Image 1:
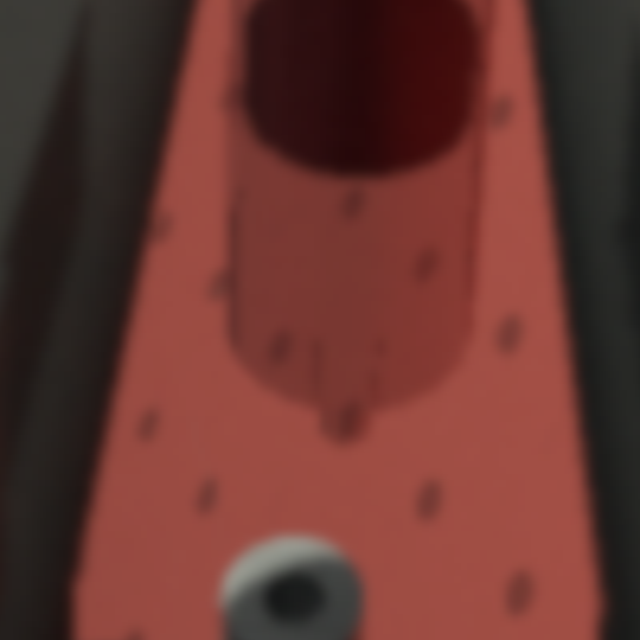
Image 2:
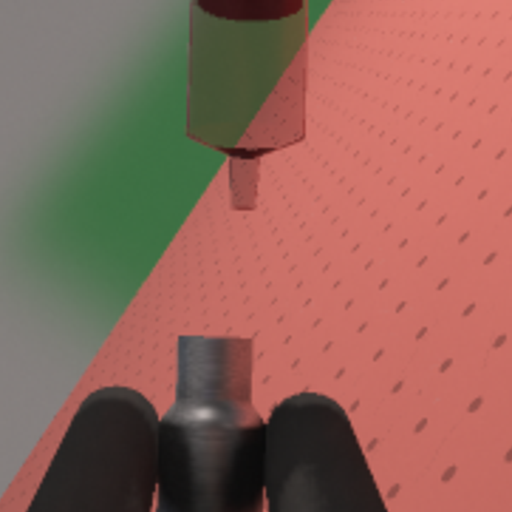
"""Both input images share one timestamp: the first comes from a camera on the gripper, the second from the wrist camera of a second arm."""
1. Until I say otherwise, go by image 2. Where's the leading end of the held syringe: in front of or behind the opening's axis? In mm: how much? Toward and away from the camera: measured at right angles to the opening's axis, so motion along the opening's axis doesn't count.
In front, 0.6 mm
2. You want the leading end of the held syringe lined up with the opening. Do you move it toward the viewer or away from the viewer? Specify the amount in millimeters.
Away, 0.6 mm
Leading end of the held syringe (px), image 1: [345, 426]
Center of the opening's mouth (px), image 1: [293, 597]
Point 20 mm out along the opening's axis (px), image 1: [299, 415]
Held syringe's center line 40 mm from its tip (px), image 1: [362, 3]
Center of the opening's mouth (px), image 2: [215, 337]
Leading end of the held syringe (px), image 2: [243, 208]
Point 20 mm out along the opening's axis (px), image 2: [219, 206]
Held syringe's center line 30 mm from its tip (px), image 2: [249, 14]
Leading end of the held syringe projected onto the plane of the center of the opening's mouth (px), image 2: [238, 338]
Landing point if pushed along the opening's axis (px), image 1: [337, 606]
